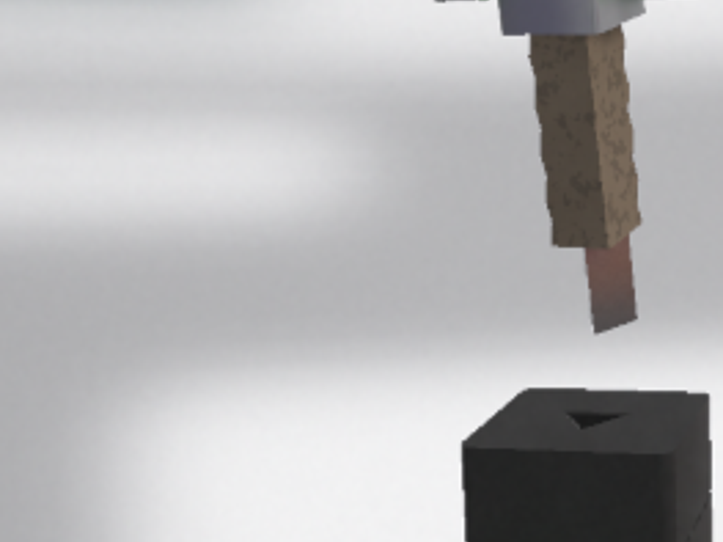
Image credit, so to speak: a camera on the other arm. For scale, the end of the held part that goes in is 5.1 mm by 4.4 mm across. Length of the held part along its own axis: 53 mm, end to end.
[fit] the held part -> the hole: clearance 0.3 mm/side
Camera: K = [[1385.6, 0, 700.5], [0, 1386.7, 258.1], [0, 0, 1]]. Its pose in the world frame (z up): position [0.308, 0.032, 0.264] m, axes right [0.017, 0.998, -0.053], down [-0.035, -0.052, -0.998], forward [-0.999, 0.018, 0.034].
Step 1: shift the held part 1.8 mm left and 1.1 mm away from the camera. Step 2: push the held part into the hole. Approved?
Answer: Not yet. Tilt the held part's tail end 4° right and 9° away from the camera, pivoting on its tip. Roll it 11° counterclockwise, as seen from its tail end. Then make that move, and guide it straight in.
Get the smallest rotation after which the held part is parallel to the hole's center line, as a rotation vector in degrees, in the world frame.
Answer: [-3, -9, 1]
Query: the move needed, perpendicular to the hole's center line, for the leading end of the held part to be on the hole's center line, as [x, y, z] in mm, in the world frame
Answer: [-1.0, -1.8, 0.3]
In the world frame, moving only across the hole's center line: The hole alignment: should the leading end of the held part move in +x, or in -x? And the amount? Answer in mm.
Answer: -x, 1.0 mm
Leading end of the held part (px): (607, 324)
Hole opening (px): (592, 417)
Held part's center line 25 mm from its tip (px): (579, 65)
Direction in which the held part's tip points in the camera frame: [0.08, 0.94, 0.32]
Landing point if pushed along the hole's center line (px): (610, 420)
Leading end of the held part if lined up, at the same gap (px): (588, 322)
